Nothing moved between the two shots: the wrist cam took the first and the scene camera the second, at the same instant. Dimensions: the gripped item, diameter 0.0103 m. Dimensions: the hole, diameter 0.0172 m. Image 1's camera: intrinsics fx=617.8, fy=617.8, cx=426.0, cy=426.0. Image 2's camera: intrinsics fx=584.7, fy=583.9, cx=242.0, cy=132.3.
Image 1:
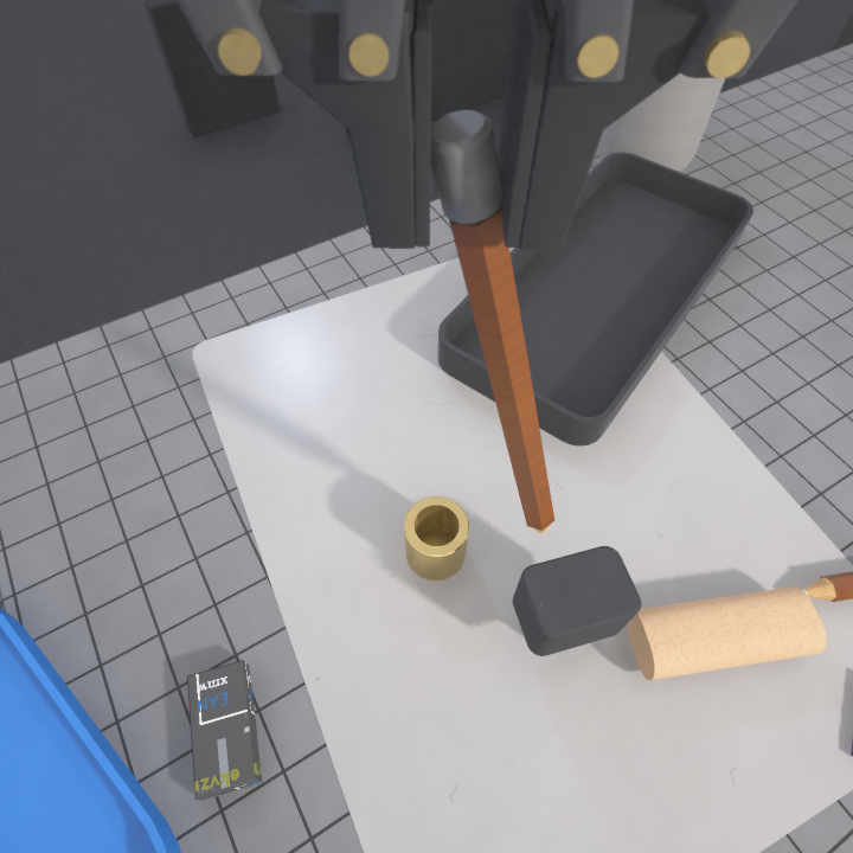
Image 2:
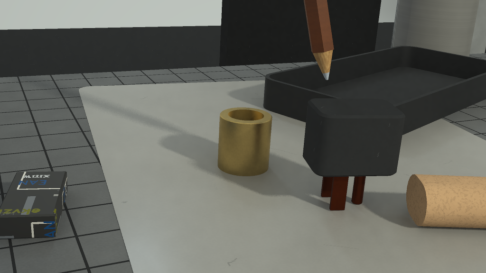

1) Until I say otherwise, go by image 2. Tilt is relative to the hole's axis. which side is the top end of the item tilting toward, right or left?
left
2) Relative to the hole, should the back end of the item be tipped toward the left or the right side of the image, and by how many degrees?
Toward the right side, 14.0 degrees
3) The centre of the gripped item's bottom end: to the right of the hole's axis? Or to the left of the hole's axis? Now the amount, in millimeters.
right, 35.1 mm
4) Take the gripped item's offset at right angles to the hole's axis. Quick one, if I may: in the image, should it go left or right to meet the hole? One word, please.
left
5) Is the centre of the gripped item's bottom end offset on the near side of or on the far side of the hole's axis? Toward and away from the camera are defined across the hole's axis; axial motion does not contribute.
near side
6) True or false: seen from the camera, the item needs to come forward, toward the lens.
False
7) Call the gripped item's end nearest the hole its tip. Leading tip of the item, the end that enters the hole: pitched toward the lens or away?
Toward the lens
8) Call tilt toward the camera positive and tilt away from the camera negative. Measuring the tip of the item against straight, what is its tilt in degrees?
+1.6°
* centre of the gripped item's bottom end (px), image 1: (542, 533)
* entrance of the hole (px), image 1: (436, 525)
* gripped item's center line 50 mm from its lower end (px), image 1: (526, 456)
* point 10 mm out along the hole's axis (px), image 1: (437, 513)
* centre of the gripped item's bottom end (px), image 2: (326, 79)
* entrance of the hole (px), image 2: (246, 114)
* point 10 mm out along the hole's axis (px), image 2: (247, 94)
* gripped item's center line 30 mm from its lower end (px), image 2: (316, 10)
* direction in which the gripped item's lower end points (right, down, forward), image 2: [0.18, 0.94, 0.28]
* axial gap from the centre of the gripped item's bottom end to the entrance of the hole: 23.5 mm
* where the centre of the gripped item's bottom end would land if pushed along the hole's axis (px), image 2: (321, 130)
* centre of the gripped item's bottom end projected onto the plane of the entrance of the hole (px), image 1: (532, 559)
